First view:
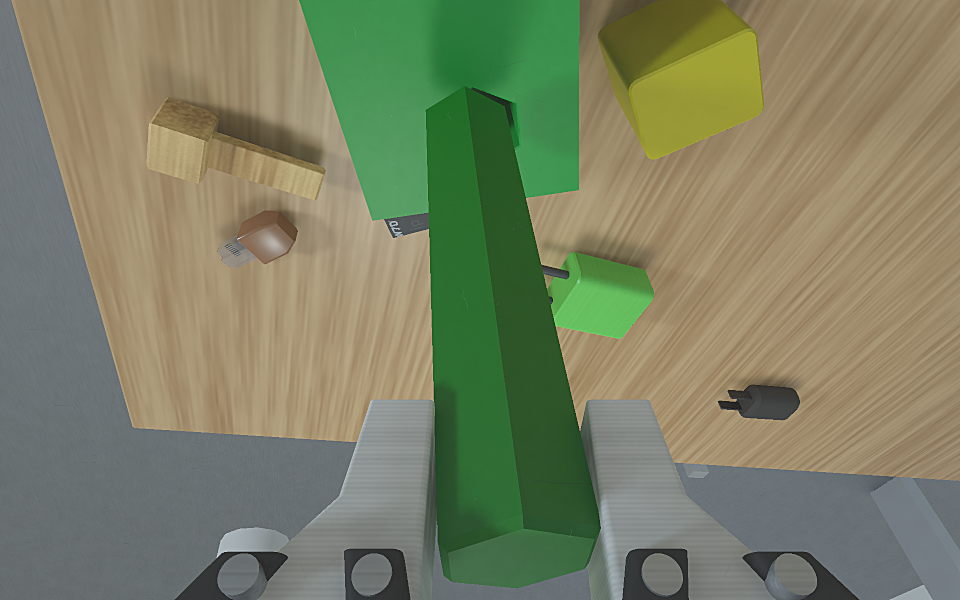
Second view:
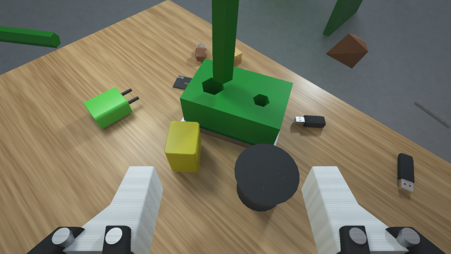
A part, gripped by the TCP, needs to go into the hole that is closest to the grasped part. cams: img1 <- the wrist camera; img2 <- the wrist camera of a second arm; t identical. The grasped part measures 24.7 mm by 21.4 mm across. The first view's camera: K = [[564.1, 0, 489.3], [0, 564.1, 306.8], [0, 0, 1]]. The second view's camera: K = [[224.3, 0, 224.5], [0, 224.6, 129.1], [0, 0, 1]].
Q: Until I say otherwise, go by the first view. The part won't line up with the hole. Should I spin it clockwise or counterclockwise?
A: Spin it 6° counterclockwise.
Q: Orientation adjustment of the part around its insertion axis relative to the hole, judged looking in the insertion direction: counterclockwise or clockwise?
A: counterclockwise
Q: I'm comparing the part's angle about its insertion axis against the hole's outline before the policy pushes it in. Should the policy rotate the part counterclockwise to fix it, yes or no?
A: Yes.
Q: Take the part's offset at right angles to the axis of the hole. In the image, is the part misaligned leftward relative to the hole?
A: Yes
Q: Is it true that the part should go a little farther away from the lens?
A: Yes
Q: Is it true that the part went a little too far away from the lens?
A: No
